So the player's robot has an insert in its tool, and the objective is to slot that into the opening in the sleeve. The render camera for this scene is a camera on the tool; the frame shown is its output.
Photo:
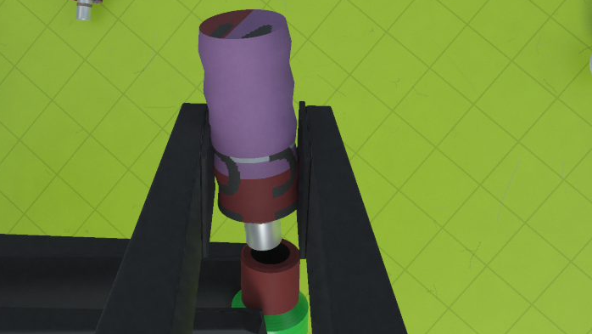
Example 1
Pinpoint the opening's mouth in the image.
(270,252)
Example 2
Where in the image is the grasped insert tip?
(264,240)
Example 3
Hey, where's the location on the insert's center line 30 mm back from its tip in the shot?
(245,51)
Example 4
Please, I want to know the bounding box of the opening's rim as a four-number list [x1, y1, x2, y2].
[250, 240, 290, 264]
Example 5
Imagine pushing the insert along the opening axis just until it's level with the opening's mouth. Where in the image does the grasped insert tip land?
(263,250)
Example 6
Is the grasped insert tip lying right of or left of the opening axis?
Left
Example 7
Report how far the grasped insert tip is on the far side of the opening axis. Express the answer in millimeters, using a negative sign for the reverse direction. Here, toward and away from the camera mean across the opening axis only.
0.5
